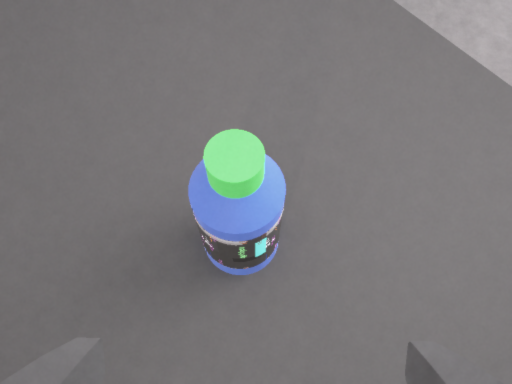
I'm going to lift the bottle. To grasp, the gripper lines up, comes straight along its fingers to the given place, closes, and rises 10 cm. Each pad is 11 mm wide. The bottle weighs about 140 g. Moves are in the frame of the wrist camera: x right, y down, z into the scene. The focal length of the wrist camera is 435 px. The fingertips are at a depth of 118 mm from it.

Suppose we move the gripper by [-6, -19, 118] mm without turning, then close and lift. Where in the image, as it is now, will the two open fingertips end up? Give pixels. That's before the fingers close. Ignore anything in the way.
[169, 239] and [320, 240]

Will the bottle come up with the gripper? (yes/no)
no
